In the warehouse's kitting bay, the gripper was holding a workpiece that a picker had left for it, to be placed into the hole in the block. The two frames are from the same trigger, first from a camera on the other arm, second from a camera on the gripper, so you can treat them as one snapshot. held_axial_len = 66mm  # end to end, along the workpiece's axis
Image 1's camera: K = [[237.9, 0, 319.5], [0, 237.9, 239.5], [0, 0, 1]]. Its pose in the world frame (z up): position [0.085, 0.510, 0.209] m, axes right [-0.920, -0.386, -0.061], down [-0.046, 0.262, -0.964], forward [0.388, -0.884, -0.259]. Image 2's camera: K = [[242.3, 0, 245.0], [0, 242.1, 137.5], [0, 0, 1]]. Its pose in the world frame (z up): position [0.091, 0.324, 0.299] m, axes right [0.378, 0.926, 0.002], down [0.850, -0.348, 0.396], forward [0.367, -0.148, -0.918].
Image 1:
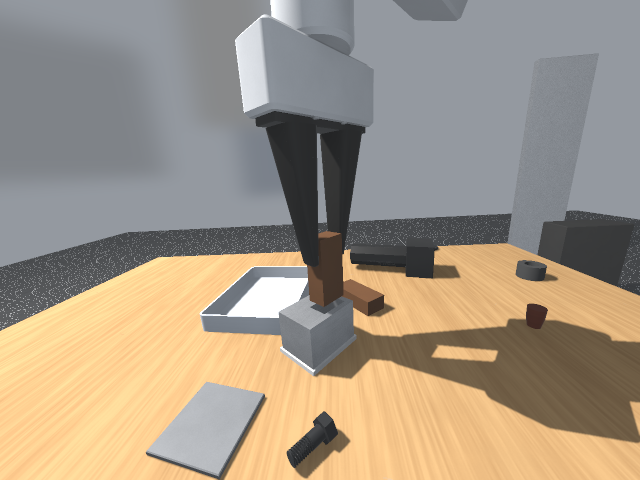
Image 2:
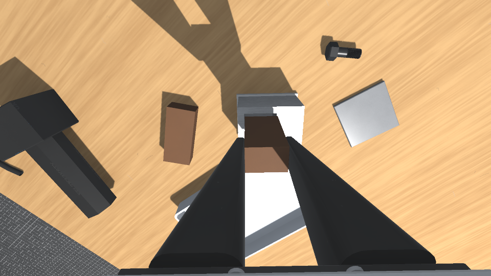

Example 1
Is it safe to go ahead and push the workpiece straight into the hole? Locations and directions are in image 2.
Yes. It's lined up and straight, so push it straight in.
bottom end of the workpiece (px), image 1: (327, 297)
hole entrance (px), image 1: (327, 304)
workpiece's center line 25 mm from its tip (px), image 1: (325, 275)
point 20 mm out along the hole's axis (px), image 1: (326, 286)
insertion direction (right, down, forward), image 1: [0.06, 0.96, 0.26]
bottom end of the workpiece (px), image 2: (261, 126)
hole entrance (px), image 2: (260, 123)
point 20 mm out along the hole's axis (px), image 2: (261, 131)
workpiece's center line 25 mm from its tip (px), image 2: (262, 136)
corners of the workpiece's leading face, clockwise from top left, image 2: (244, 116), (277, 115), (276, 135), (245, 136)
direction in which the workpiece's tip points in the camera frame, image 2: [0.00, -0.39, 0.92]
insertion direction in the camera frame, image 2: [0.00, -0.40, 0.92]
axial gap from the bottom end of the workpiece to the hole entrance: 7.3 mm
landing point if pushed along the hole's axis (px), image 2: (260, 123)
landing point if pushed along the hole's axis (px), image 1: (327, 304)
